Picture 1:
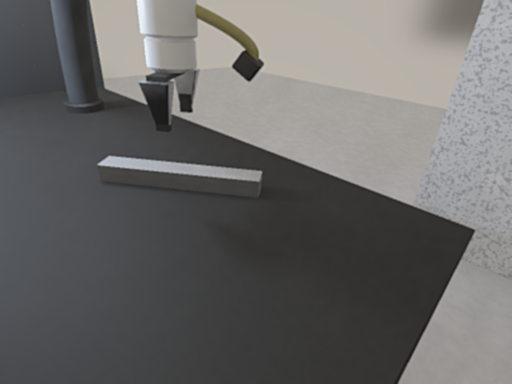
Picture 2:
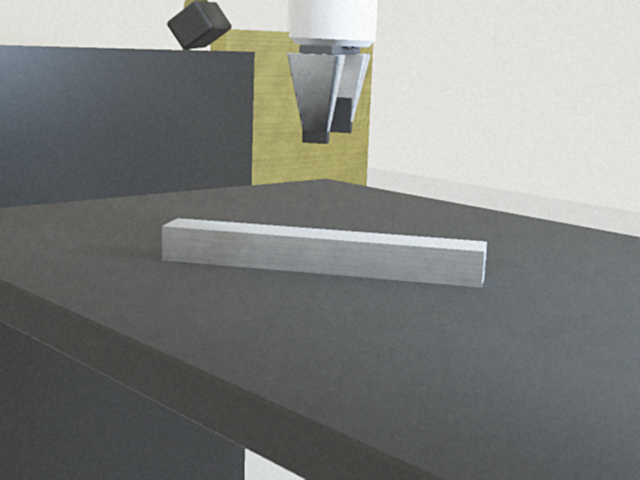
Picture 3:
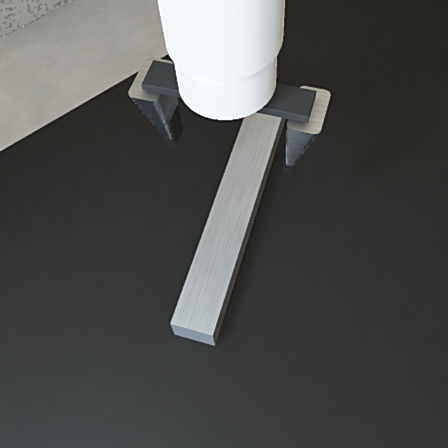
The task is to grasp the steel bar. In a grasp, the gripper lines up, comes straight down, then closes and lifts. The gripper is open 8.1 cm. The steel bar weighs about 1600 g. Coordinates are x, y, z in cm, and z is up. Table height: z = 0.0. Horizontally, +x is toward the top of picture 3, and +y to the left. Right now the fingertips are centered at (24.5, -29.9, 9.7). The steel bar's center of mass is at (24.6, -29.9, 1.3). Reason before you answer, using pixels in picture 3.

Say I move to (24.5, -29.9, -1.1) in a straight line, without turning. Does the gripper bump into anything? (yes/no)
Path of the gripper's tip: (231, 149) to (236, 222)
Height above the table: 9.7 cm to -1.1 cm
After 9.8 cm, a finger hits the table at (194, 198).
Answer: yes
